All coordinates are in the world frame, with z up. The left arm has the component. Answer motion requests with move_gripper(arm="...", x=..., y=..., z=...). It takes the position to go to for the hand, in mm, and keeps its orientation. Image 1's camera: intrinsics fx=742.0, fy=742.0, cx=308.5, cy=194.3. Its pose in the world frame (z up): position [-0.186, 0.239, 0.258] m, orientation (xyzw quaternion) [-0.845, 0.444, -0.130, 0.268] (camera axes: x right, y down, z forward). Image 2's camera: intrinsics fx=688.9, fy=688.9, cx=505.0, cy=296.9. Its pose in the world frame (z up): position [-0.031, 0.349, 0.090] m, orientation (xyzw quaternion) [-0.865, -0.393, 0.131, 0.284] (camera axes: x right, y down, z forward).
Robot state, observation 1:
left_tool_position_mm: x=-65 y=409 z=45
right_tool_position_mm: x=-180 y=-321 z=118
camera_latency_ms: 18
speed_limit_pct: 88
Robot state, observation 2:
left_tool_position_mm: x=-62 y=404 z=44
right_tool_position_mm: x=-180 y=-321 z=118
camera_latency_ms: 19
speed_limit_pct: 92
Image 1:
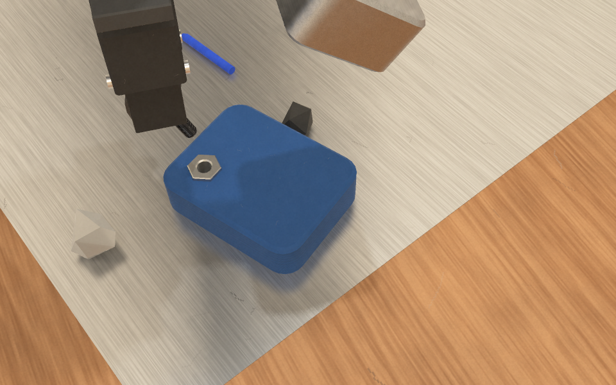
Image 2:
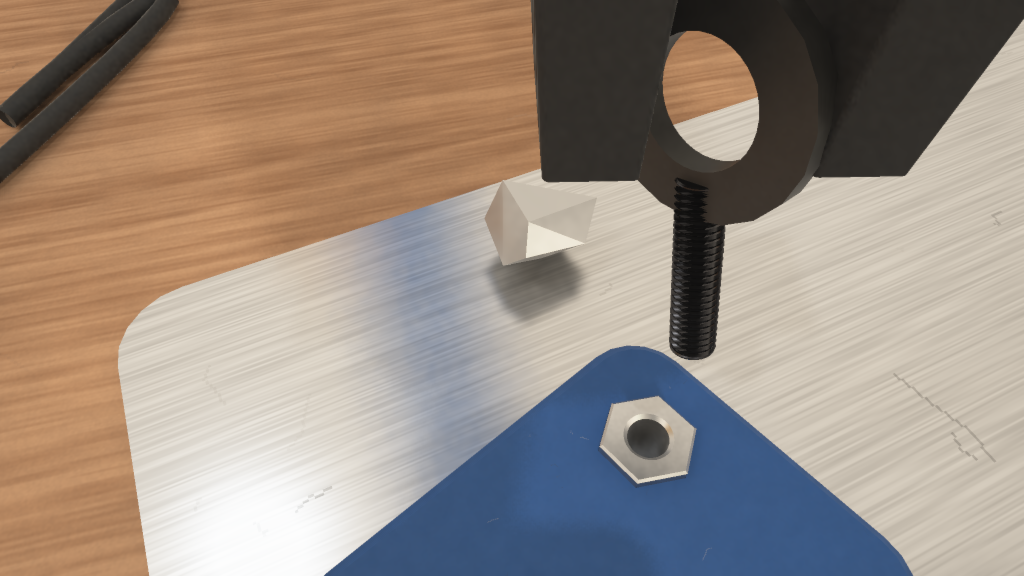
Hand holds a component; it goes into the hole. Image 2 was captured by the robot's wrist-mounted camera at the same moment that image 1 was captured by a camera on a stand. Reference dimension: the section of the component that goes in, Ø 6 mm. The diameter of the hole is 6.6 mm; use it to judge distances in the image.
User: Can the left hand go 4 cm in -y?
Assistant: move_gripper(arm="left", x=-62, y=364, z=44)
